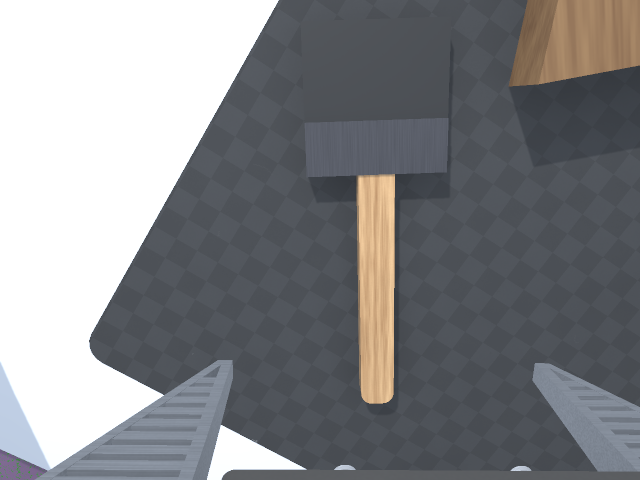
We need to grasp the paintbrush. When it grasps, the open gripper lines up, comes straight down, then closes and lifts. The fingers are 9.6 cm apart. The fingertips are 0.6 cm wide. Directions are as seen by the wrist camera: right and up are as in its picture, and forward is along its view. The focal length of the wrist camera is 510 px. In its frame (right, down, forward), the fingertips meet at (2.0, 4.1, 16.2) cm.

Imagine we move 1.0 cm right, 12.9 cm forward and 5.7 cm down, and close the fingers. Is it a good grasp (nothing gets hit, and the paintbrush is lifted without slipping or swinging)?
No.
